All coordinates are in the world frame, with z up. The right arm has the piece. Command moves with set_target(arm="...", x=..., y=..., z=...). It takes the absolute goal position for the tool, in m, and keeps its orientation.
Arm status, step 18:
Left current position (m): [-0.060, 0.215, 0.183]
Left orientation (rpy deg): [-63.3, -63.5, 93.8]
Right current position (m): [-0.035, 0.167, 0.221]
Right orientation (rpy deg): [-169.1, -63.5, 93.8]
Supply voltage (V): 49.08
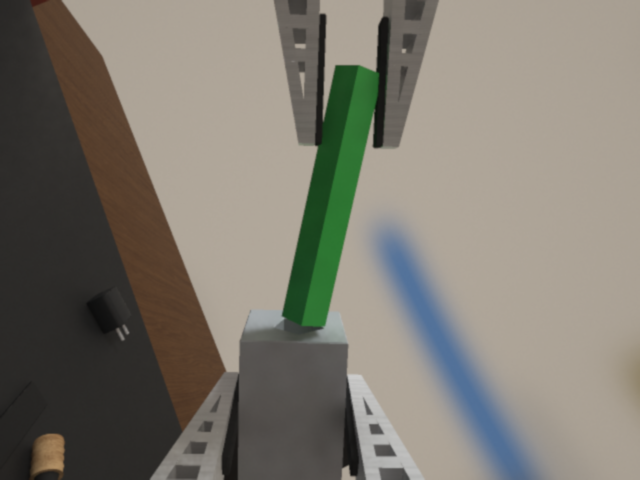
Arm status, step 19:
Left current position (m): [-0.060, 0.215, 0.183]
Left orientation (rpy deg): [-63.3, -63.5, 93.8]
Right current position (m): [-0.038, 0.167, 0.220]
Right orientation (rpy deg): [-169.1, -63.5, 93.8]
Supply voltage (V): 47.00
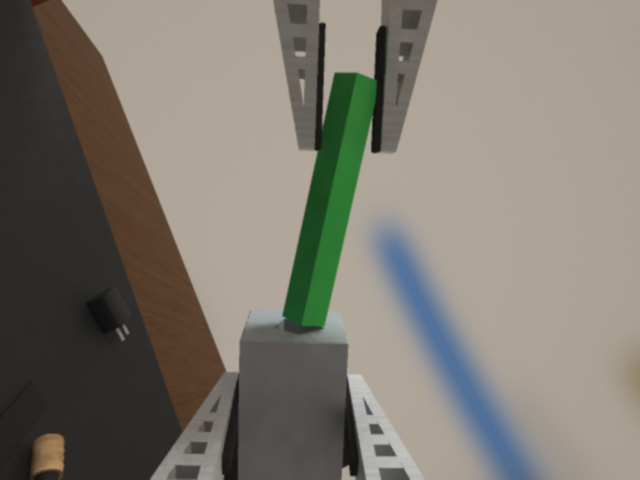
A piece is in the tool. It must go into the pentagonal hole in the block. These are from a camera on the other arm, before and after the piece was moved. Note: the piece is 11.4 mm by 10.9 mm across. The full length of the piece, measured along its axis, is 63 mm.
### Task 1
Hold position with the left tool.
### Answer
set_target(arm="left", x=-0.060, y=0.215, z=0.183)

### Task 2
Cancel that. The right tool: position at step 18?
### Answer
[-0.035, 0.167, 0.221]

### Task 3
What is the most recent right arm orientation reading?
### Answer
[-169.1, -63.5, 93.8]

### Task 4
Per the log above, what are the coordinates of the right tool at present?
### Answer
[-0.038, 0.167, 0.220]
